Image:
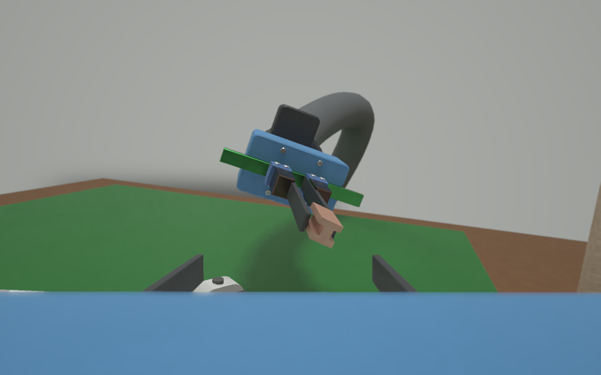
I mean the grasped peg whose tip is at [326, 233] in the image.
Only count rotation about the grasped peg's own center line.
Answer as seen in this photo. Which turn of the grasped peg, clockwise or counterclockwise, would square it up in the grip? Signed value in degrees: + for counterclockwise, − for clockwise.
7.6

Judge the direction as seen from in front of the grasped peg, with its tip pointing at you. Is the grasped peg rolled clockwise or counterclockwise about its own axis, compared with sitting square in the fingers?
Clockwise

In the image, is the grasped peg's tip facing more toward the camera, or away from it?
Toward

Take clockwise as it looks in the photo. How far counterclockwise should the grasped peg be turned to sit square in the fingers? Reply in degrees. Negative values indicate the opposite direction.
7.6
